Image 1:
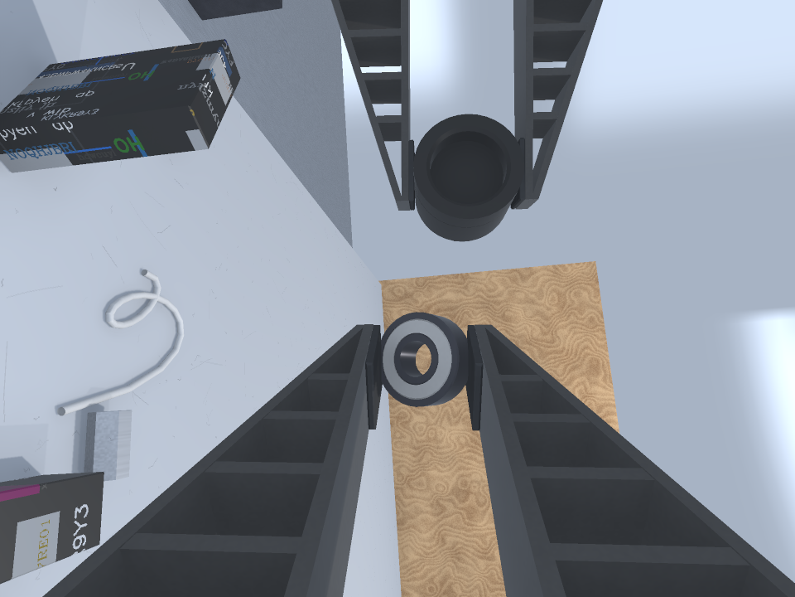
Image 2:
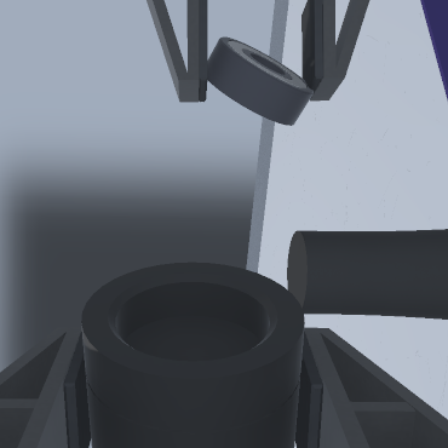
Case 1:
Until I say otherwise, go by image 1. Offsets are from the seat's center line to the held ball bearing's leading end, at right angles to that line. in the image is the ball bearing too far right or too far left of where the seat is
too far left
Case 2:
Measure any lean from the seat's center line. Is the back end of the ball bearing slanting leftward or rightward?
It slants leftward.
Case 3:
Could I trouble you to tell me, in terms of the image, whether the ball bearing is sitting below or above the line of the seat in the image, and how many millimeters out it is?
Below, 52 mm
